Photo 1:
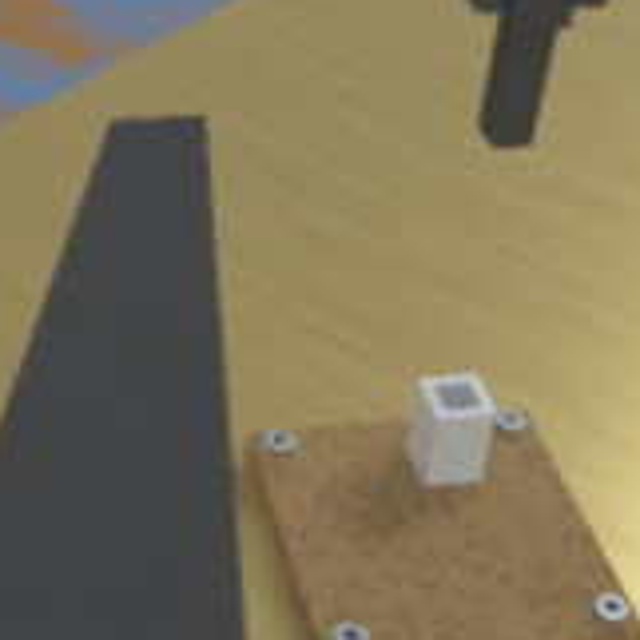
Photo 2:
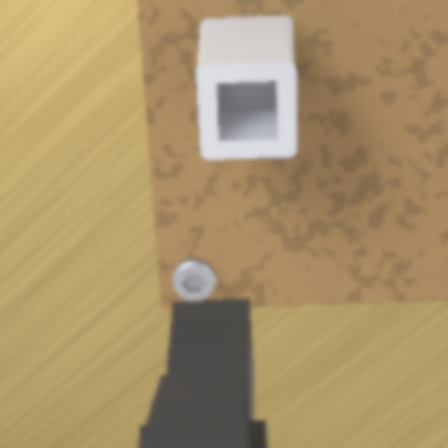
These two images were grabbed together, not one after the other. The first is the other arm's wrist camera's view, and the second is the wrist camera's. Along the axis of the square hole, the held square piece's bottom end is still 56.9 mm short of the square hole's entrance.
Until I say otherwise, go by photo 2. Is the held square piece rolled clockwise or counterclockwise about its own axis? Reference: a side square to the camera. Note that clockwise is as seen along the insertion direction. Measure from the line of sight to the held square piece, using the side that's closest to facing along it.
Counterclockwise
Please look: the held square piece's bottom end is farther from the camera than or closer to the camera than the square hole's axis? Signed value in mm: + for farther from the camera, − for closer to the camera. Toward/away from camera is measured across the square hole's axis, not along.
0.1
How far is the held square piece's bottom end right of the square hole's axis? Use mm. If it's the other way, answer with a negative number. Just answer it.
-3.1
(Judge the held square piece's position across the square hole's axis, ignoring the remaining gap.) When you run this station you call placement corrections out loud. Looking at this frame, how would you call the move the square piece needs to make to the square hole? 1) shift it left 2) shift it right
2
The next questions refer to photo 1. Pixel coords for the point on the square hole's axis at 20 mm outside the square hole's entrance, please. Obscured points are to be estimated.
(474, 315)
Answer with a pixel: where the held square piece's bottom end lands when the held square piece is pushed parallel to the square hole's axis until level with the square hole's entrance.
(453, 386)
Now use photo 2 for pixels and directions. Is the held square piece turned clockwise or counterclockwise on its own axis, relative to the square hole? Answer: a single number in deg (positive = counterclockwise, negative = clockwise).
1
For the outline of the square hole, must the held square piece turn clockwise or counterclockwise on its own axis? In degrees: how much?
Clockwise, 1 deg
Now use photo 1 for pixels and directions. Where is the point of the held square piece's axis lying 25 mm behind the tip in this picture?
(530, 10)
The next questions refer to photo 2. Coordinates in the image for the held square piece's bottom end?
(214, 331)
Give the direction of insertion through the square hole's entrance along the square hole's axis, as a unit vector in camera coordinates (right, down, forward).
[0.02, -0.62, 0.79]
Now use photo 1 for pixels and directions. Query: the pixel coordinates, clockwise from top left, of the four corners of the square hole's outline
(432, 385), (469, 382), (483, 407), (444, 410)
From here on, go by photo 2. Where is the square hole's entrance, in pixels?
(247, 111)
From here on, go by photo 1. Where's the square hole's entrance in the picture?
(457, 396)
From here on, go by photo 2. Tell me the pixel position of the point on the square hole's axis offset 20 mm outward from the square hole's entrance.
(246, 176)
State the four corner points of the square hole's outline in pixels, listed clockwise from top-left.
(215, 82), (277, 80), (278, 139), (218, 142)
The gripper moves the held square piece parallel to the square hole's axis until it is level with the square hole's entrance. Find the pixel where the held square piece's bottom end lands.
(223, 111)
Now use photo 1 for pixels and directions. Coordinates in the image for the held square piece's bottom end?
(504, 138)
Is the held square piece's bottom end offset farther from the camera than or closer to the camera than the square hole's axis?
Farther
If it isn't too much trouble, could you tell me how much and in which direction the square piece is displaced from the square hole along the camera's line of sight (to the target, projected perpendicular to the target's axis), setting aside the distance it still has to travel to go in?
2.8 mm away from the camera
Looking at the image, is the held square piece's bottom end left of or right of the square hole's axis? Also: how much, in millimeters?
Left, 1.2 mm
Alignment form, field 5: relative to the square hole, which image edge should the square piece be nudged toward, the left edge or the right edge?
Right edge
